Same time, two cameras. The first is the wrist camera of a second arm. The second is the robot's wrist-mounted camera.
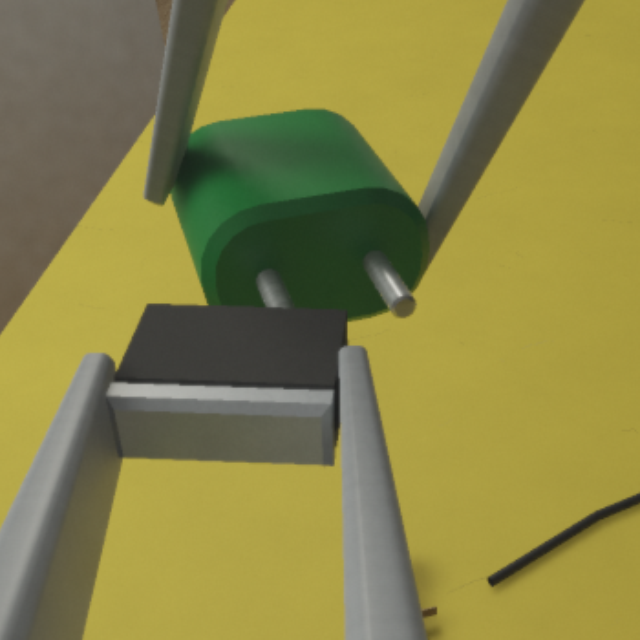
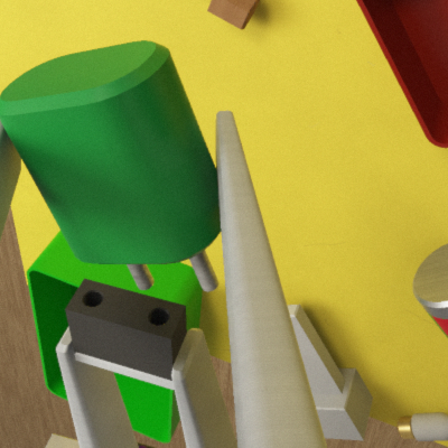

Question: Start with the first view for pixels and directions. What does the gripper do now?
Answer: Swing the held charger's tail end 20° right and 7° towards the camera, pivoting on its tip. Shift the held charger 14.4 mm left. Then slide it straight in.
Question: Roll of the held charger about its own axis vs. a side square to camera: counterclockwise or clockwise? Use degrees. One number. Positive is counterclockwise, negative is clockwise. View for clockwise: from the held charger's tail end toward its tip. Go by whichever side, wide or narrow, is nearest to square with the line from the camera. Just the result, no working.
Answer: 21
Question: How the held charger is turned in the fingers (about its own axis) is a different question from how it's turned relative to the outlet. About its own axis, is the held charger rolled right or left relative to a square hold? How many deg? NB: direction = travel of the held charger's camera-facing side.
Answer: Left, 24°
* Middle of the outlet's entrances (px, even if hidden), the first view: (249, 336)
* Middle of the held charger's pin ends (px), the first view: (348, 319)
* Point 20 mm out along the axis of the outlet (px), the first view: (269, 269)
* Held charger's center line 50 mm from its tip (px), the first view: (281, 195)
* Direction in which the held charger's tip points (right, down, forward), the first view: [0.31, 0.54, -0.78]
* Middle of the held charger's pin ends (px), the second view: (178, 286)
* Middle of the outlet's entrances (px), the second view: (125, 307)
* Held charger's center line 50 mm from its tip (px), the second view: (99, 119)
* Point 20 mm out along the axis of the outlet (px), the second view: (119, 255)
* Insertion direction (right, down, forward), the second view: [0.00, 0.81, 0.58]
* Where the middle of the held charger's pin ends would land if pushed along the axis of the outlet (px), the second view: (179, 311)
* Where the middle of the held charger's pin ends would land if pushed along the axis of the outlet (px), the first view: (342, 356)
